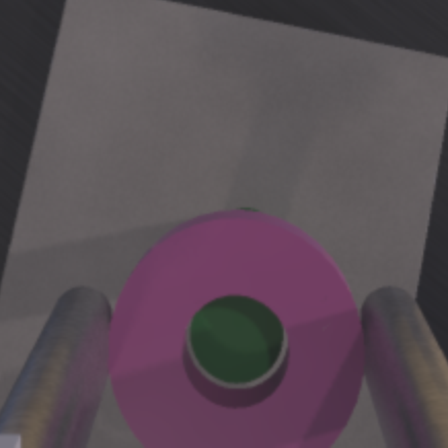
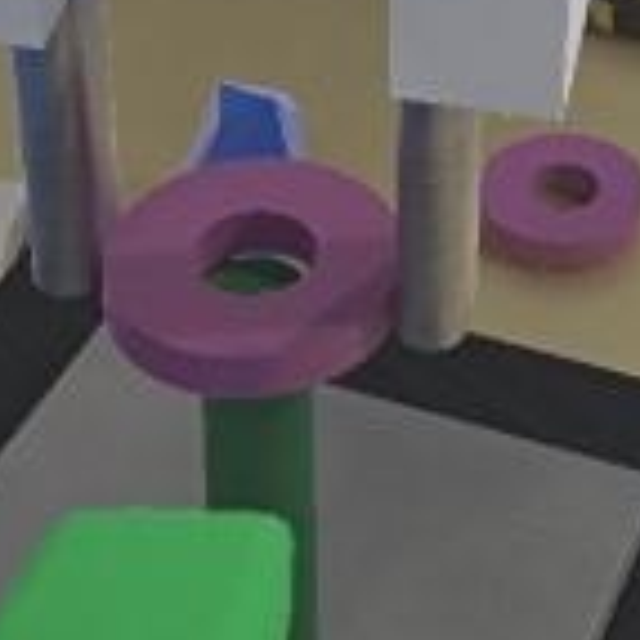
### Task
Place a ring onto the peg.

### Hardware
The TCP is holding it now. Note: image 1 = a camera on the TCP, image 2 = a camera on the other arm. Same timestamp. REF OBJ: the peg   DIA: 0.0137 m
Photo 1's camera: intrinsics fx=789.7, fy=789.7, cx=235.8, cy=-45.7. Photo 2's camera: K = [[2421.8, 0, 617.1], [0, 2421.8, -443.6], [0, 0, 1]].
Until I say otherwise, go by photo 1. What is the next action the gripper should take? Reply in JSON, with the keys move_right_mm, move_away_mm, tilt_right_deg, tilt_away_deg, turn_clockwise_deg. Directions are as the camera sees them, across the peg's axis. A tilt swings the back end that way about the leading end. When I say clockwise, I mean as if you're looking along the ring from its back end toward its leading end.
{"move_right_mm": -0.1, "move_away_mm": 0.0, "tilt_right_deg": 0, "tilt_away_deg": 0, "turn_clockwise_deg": 0}
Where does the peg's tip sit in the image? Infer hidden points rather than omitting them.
[236, 334]
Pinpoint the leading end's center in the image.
[237, 334]
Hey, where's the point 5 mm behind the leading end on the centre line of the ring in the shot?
[235, 347]
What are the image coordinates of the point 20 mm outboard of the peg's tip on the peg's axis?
[230, 393]
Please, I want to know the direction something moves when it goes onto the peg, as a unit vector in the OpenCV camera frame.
[0.04, 0.12, 0.99]
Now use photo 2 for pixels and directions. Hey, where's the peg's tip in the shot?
[255, 295]
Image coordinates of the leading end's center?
[255, 293]
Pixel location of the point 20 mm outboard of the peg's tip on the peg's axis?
[250, 158]
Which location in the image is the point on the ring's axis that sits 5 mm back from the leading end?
[254, 260]
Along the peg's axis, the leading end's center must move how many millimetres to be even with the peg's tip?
0.3 mm
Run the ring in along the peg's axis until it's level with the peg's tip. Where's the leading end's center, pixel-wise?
[255, 295]
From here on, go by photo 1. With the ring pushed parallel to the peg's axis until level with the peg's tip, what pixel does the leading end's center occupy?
[237, 334]
